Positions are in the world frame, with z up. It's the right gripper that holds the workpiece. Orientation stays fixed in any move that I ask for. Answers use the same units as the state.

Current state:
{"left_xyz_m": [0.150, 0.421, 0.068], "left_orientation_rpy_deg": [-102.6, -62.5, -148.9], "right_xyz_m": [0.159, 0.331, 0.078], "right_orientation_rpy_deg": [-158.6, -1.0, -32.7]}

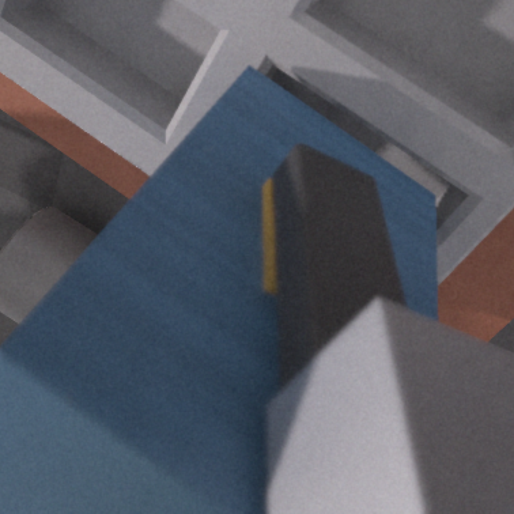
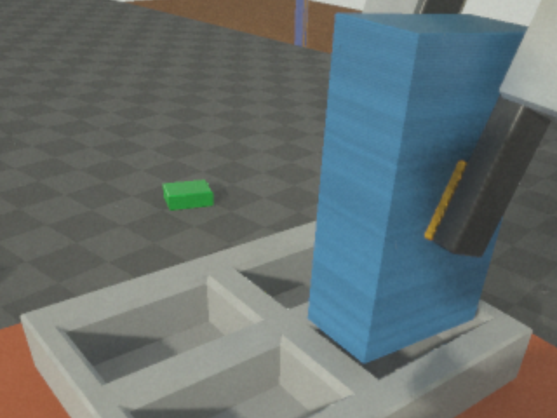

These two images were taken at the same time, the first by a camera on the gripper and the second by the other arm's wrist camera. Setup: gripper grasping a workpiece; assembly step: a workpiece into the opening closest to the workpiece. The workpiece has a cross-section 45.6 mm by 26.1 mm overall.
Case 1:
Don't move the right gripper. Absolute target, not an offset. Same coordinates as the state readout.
[0.159, 0.331, 0.078]

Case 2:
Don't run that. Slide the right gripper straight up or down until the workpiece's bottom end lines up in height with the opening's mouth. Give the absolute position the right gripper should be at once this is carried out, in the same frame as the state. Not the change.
[0.159, 0.331, 0.075]
